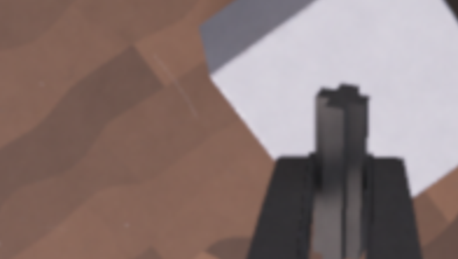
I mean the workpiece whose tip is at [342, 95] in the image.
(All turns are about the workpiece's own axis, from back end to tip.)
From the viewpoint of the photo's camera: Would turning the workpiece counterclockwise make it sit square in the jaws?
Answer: Yes

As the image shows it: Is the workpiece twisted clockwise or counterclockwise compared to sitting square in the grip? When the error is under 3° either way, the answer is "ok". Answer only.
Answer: Clockwise
